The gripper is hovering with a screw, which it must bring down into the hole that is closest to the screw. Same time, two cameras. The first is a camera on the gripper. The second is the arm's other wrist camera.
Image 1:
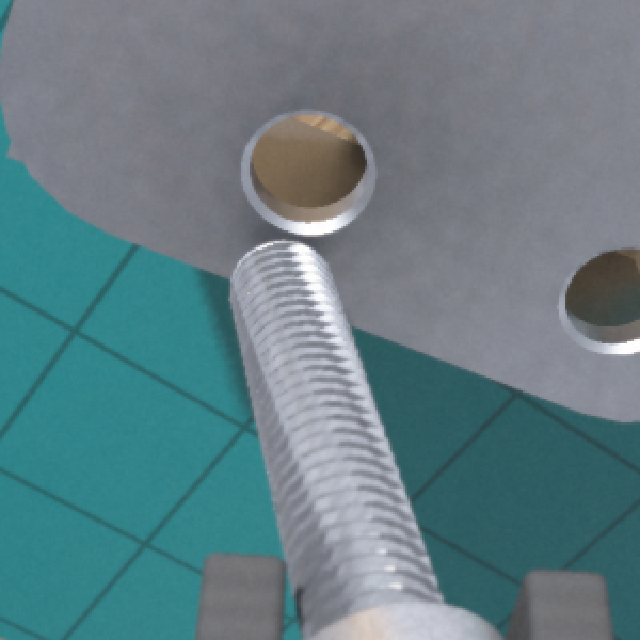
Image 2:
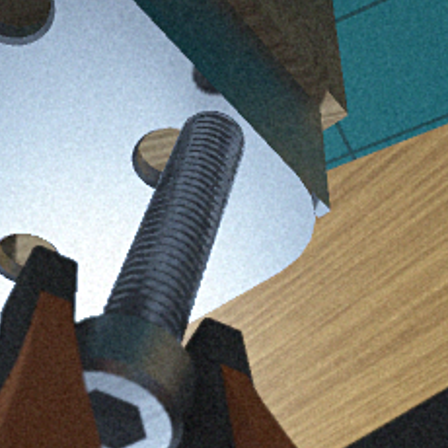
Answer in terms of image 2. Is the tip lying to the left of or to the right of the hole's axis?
Right
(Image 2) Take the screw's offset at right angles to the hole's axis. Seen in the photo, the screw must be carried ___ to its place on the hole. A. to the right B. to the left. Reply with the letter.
B
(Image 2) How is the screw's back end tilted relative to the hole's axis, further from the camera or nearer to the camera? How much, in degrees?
5° nearer
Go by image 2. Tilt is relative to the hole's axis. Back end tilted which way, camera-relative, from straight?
Toward the camera.
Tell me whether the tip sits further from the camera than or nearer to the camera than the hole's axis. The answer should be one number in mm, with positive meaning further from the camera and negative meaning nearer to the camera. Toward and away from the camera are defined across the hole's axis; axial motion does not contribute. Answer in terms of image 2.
-9.2
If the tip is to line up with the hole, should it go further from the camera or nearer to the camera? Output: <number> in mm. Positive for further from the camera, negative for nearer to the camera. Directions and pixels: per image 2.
9.2
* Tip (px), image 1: [280, 283]
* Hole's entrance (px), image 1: [308, 174]
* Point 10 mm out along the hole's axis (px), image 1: [305, 214]
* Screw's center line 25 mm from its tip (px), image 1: [315, 412]
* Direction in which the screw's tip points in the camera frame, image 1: [-0.18, -0.57, 0.80]
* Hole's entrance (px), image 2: [171, 161]
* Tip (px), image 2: [213, 139]
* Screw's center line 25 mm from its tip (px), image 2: [183, 216]
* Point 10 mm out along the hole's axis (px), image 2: [168, 193]
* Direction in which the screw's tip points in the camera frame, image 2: [0.21, -0.63, 0.75]
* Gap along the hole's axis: 5.1 mm
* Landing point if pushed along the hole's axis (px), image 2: [214, 122]
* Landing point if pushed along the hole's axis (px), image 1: [282, 261]
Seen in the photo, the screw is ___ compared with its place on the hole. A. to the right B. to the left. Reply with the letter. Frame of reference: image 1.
B
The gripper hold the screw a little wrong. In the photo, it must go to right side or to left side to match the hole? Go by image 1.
Right side
